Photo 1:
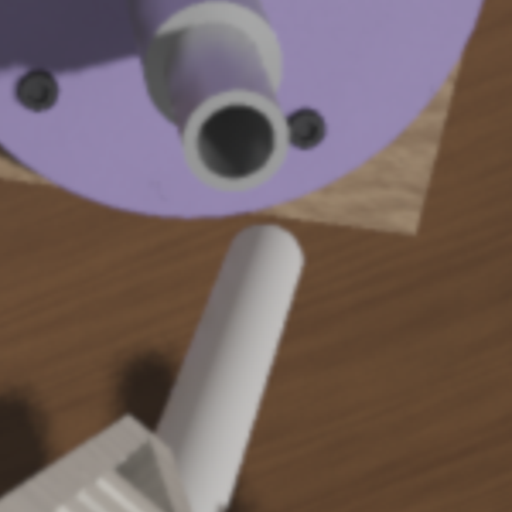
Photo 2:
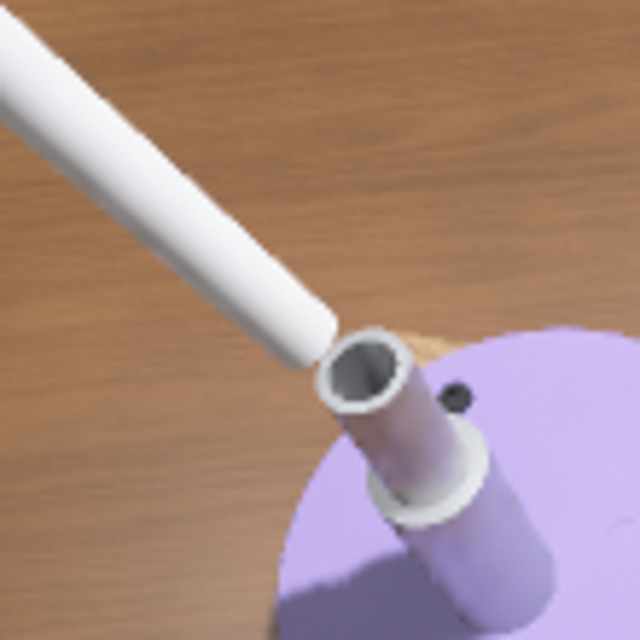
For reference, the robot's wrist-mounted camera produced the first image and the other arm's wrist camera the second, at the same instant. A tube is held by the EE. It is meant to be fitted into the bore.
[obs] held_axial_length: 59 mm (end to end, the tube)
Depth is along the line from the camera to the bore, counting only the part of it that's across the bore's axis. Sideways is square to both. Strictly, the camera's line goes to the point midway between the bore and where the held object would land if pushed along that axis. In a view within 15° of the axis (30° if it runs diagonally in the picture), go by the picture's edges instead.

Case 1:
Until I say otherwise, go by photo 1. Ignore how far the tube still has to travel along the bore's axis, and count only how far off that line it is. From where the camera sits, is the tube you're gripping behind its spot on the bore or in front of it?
Behind
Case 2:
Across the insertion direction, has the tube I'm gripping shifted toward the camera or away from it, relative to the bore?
It has shifted away from the camera.
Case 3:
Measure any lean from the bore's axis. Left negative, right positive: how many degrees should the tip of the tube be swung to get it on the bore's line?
-14°
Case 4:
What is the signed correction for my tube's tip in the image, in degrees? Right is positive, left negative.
-14°
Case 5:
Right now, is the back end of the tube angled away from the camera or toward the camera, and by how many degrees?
Toward the camera, 6 degrees
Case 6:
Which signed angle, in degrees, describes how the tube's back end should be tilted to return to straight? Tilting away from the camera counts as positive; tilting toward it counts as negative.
+6°
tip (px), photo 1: [264, 259]
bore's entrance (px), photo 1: [235, 141]
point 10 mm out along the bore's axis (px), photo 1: [249, 183]
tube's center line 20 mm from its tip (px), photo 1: [229, 357]
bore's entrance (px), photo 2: [362, 370]
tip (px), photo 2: [307, 339]
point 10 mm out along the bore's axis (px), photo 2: [325, 314]
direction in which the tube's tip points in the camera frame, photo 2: [0.50, 0.56, 0.66]
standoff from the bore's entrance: 14 mm
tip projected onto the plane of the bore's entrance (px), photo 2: [362, 418]
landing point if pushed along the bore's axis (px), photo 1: [245, 196]
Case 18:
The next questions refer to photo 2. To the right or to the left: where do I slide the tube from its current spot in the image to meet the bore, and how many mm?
To the right, 3 mm
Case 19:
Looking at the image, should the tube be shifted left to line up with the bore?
No
